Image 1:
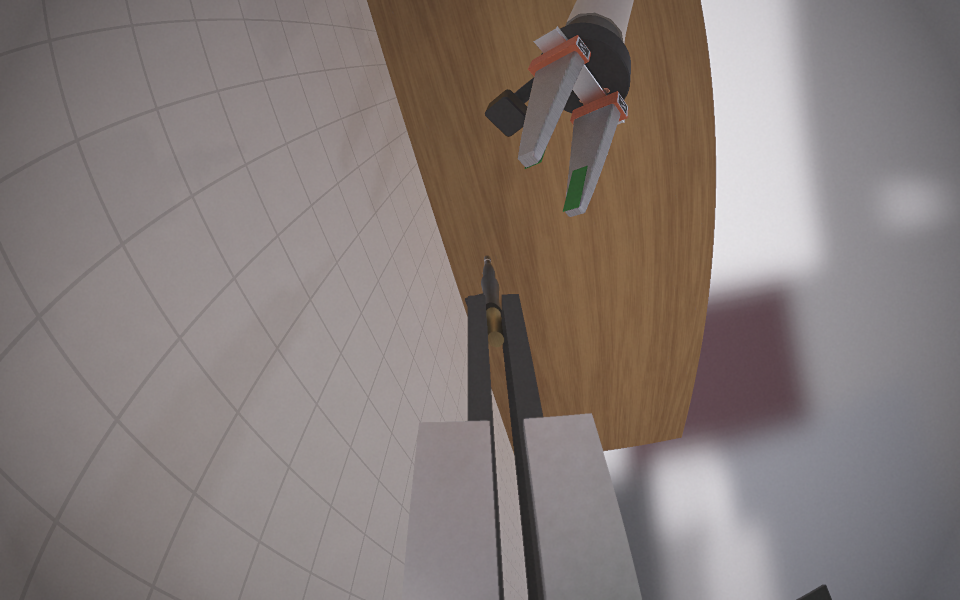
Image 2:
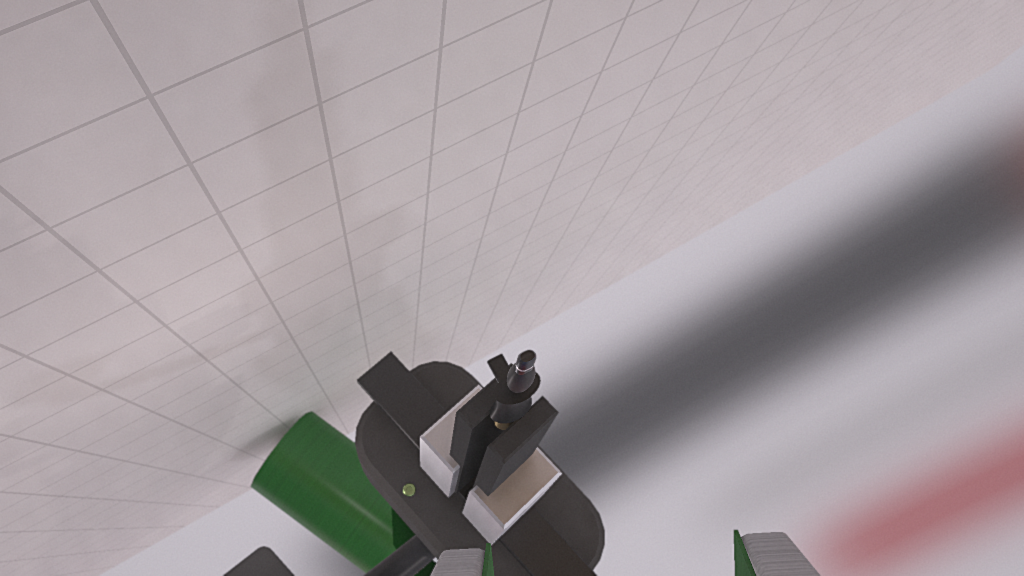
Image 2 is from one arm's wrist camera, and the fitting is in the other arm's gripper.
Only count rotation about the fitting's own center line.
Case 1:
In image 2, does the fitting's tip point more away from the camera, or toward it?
toward

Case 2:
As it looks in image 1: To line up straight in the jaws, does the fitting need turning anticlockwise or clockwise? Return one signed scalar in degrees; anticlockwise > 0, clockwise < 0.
-15.0

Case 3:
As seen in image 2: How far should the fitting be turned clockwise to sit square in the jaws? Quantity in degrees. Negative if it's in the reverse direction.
-15.0
